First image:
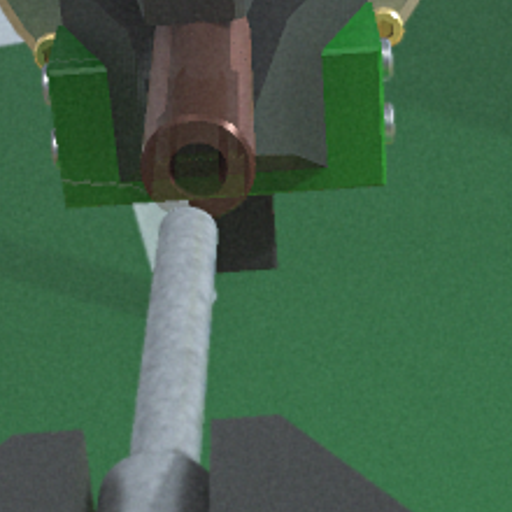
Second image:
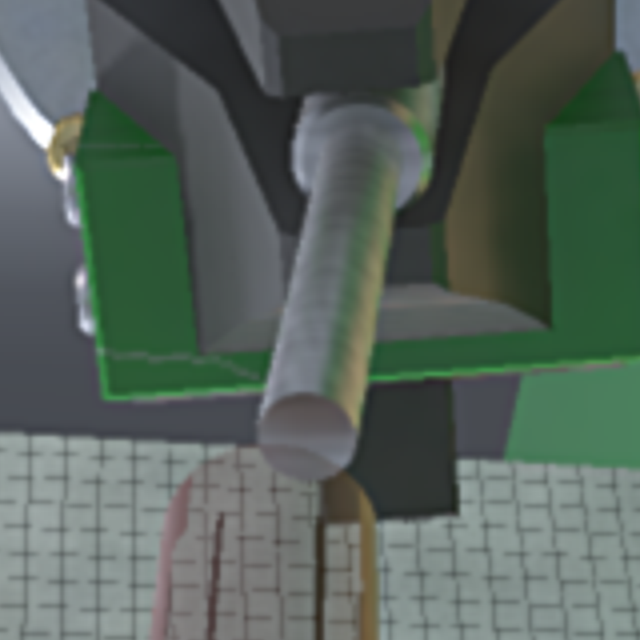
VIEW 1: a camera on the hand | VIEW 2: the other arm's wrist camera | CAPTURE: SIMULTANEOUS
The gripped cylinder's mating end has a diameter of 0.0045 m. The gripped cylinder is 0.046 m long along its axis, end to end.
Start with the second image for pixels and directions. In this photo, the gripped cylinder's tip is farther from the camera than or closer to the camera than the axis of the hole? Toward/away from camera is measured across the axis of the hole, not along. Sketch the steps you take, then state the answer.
The second image: leading end at [306, 437], hole at [270, 537]
The first image: leading end at [188, 232], hole at [197, 170]
Let g be the gap along the axis, d the offset away from the second image's camera, and s the offset to the right in the second image
s ≈ 1.4 mm
In the second image it looks 4.6 mm out along the axis: 0.45 g - 0.89 d + 0.01 s = 4.6
In the first image it looks -0.6 mm across the axis (right is positive): 0.97 d + 0.24 s = -0.6
Solving: g = 8.3 mm, d = -1.0 mm
Final answer: closer

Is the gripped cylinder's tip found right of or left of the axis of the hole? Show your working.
Leading end at [306, 437], hole at [270, 537]
Gap along the axis ≈ 8.3 mm
Pushed straight in, it lands at [304, 519]
Its miss has a component of 33.6 px right
Scale that way ≈ 23.62 px/mm
Offset = 33.6 / 23.62 = 1.4 mm
Final answer: right

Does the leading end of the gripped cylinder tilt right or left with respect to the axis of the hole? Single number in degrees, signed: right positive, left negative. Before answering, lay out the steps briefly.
Leading end at [306, 437]
30 mm back along its center line: [358, 177]
If it were straight, that would be at [312, 202]
The difference has a component of 45.0 px right
At about 18.79 px/mm, that's 45.0 / 18.79 = 2.4 mm
Its tail end leans asin(2.4 / 30) = 5° that way, so its leading end points left
Final answer: -5

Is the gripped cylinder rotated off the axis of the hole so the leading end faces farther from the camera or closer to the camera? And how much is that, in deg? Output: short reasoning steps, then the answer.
Leading end at [306, 437]
30 mm back along its center line: [358, 177]
If it were straight, that would be at [312, 202]
The difference has a component of 27.8 px closer to the camera
At about 17.98 px/mm, that's 27.8 / 17.98 = 1.5 mm
Its tail end leans asin(1.5 / 30) = 3° that way, so its leading end points farther from the camera
Final answer: farther, 3 deg

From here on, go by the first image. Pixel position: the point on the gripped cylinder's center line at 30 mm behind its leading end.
[162, 474]

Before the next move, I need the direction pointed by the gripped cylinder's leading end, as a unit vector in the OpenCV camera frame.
[0.02, -0.60, 0.80]

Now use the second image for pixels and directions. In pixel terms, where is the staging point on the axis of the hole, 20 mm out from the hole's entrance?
[278, 352]

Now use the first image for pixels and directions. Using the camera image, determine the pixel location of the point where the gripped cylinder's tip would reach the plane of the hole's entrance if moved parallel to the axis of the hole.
[190, 188]
